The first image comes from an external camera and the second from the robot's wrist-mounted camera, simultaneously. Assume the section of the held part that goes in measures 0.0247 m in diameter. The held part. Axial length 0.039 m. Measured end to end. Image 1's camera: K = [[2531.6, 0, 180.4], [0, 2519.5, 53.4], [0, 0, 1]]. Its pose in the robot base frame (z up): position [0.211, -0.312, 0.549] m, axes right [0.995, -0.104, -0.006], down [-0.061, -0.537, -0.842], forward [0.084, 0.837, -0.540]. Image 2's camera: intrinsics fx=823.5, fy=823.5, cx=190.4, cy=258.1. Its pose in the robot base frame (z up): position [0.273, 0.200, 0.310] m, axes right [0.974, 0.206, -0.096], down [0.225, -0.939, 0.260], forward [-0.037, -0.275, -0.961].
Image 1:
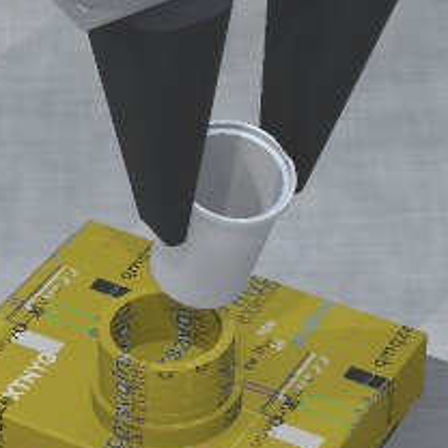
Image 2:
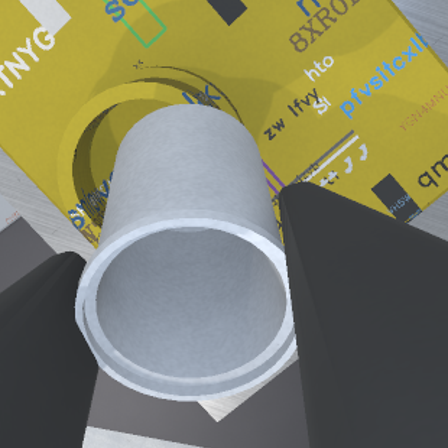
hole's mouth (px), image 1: (166, 327)
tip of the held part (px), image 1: (199, 266)
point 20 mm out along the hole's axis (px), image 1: (165, 262)
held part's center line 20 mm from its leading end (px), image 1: (216, 218)
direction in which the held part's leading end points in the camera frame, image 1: [-0.19, 0.64, 0.75]
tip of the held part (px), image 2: (188, 172)
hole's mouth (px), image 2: (145, 173)
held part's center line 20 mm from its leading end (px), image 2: (189, 236)
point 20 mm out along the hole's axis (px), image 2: (126, 193)
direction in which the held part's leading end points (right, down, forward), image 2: [-0.01, -0.57, 0.82]
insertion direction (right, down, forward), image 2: [0.10, -0.26, 0.96]
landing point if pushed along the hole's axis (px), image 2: (196, 159)
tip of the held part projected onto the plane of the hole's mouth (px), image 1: (199, 312)
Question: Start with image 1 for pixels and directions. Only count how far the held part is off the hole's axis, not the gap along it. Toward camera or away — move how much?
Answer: 5.6 mm toward the camera.
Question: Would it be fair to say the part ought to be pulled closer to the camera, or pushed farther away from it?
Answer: pulled
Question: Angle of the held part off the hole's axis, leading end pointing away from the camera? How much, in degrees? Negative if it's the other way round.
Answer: 17
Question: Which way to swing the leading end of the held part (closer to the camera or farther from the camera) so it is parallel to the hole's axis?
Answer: closer
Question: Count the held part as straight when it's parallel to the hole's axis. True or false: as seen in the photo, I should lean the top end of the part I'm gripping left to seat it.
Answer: True
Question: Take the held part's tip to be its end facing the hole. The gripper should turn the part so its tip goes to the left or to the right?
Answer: So the tip goes to the right.
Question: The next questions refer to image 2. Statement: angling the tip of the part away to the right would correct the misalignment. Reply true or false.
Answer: true
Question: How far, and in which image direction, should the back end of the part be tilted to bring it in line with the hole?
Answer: 6° to the left
